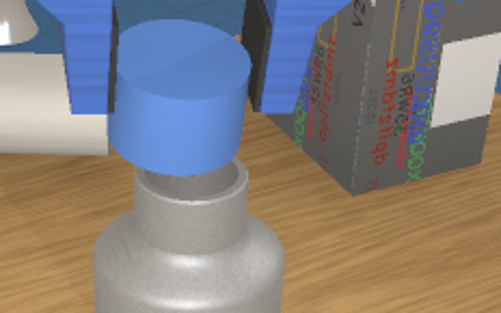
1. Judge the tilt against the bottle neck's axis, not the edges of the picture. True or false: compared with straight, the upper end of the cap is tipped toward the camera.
True
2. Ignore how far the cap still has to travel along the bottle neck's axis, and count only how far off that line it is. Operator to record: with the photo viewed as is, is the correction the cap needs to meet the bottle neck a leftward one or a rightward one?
Rightward
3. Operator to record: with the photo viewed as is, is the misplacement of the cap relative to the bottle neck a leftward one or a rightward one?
Leftward
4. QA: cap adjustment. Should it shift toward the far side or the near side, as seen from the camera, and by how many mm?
Near side, 2 mm
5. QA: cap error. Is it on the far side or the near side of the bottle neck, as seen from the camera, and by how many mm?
Far side, 2 mm
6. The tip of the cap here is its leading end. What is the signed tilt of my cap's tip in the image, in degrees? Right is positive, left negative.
-4°
